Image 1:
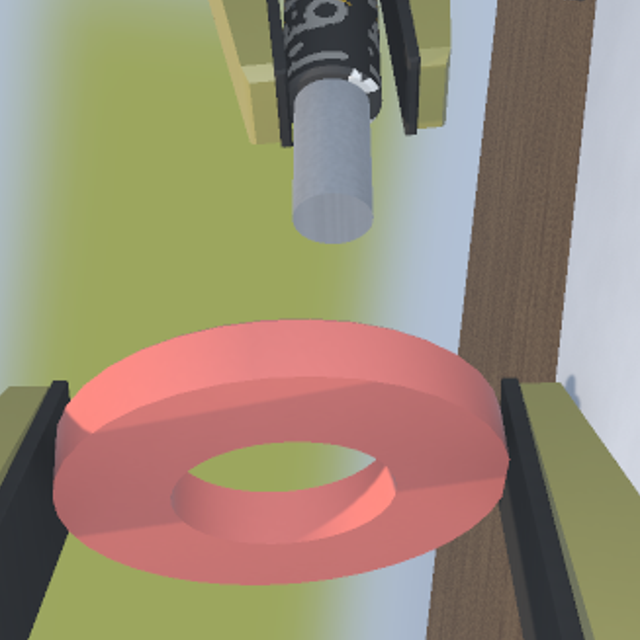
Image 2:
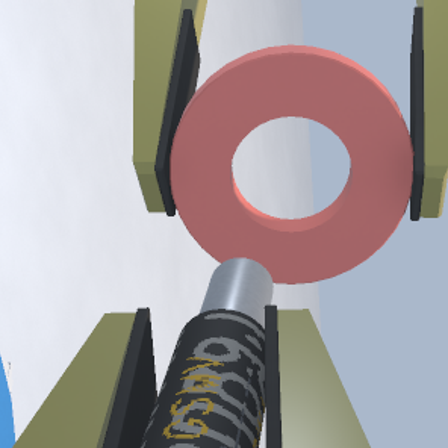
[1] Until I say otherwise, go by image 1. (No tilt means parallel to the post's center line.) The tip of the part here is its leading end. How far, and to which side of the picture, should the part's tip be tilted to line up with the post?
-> 4° to the right
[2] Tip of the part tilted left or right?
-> Left
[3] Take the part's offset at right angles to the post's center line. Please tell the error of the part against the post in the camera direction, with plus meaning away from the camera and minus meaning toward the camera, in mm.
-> -5.1 mm
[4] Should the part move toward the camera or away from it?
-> away
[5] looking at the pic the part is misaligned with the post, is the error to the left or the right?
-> to the left
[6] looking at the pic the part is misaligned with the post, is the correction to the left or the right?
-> to the right
